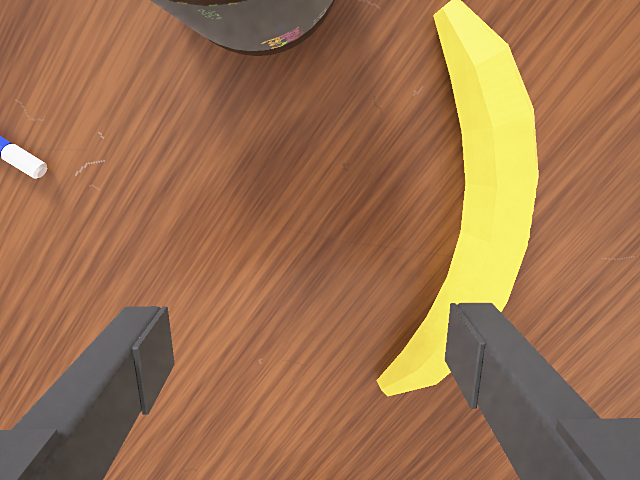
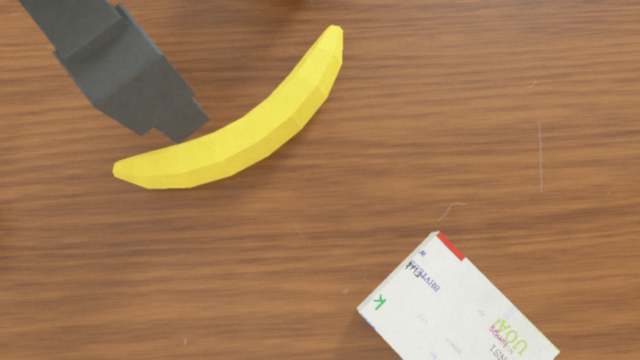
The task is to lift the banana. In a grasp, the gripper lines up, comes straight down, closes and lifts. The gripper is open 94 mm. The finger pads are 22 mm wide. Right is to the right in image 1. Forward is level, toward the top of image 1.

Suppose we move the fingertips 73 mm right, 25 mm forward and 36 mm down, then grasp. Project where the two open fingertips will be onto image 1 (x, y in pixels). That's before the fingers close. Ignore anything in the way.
(373, 232) and (600, 230)

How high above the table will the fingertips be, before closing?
9 mm

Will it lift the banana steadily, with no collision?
Yes
